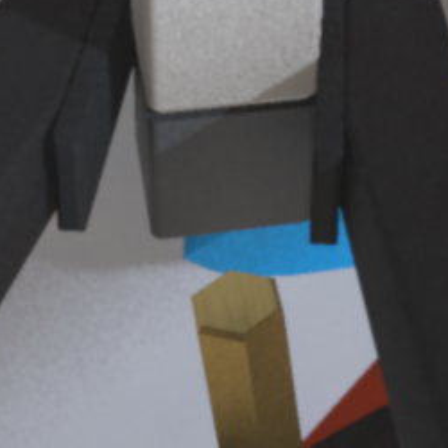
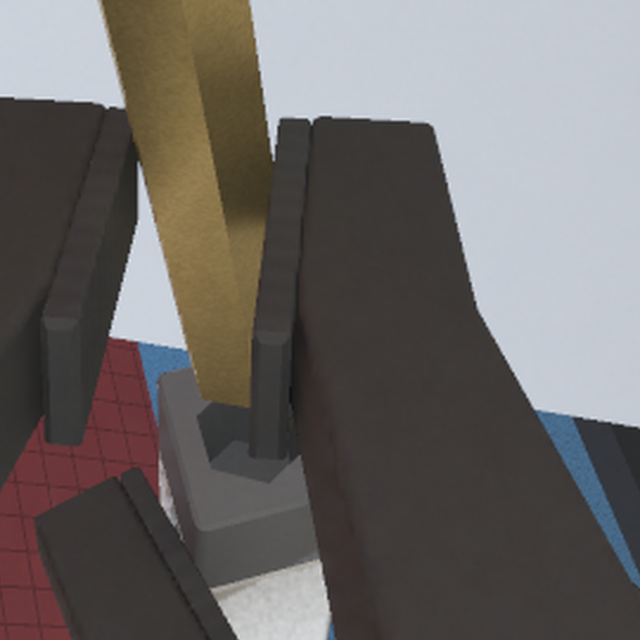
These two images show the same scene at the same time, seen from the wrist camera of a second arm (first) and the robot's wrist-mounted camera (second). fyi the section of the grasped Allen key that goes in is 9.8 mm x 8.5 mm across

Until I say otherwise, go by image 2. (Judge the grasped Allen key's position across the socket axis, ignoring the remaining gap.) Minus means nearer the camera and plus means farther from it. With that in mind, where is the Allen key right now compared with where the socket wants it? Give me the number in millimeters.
-1.5 mm

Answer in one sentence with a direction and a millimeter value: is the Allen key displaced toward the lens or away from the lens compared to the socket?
It is displaced 1.5 mm toward the lens.

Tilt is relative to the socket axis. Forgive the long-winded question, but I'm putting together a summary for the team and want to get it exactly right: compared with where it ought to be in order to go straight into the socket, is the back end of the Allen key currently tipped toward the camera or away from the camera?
Toward

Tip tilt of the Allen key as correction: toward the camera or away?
As correction, the tip should be tilted 3° toward the camera.

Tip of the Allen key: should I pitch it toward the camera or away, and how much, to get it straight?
Toward, 3°

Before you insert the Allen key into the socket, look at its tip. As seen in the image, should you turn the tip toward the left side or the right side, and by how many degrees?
The left side, 7 degrees

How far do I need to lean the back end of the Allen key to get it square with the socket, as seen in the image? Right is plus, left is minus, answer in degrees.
7°

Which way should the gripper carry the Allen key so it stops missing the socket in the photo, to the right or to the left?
It should carry it to the right.
